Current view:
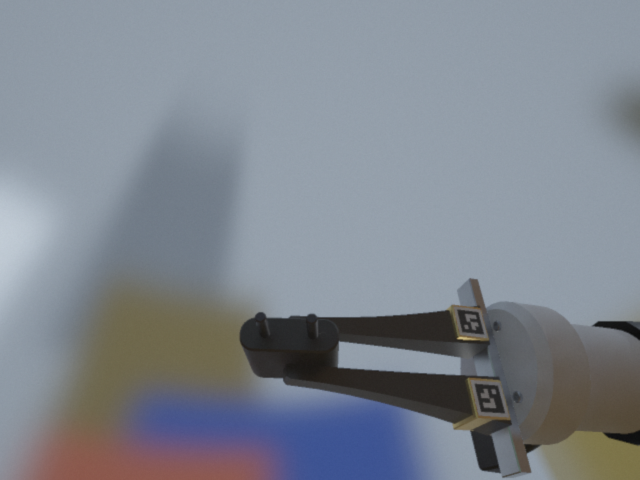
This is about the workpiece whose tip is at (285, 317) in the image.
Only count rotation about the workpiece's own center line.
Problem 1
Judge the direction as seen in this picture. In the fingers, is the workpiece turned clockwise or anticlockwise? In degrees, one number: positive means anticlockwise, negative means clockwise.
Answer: -4
